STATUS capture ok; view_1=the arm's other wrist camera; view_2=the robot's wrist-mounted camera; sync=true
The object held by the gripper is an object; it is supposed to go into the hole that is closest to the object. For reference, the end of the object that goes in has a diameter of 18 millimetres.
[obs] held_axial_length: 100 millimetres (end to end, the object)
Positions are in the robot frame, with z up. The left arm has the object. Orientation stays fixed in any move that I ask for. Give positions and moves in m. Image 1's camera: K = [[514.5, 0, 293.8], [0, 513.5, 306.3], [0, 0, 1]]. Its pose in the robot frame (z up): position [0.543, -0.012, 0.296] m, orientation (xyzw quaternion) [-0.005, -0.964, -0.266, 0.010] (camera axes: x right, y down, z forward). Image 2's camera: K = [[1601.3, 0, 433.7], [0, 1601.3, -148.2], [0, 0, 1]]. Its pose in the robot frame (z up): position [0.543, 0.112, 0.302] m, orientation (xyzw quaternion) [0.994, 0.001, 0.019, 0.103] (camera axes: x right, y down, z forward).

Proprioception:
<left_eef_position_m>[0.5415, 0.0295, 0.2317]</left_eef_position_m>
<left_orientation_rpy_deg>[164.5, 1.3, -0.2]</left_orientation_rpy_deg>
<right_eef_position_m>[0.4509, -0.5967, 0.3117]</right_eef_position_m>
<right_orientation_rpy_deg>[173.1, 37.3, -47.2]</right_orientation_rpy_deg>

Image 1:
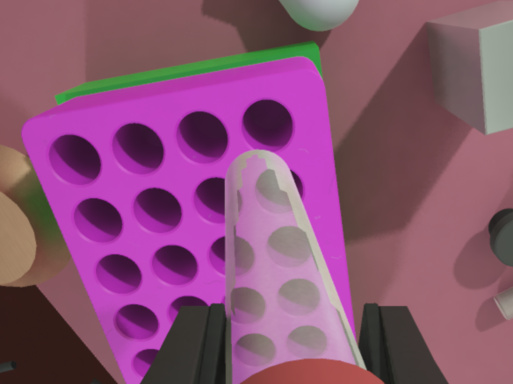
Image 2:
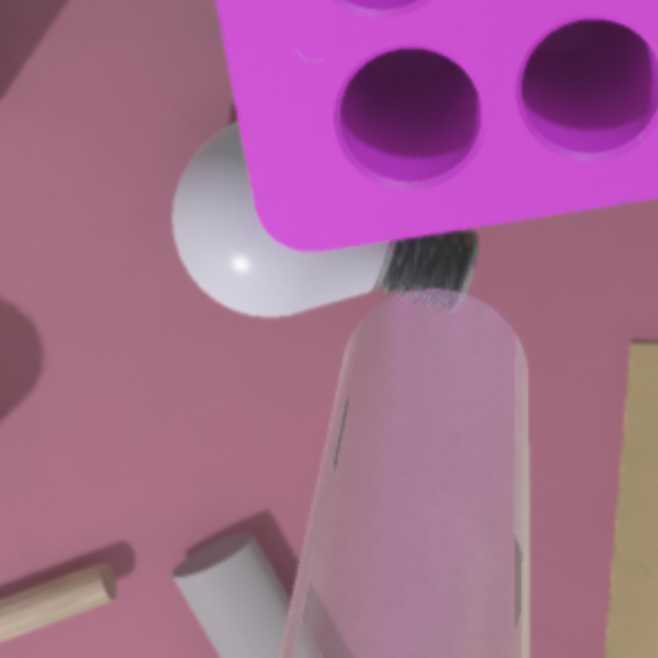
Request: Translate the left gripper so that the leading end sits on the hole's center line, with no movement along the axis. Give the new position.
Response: [0.5407, 0.0291, 0.2317]
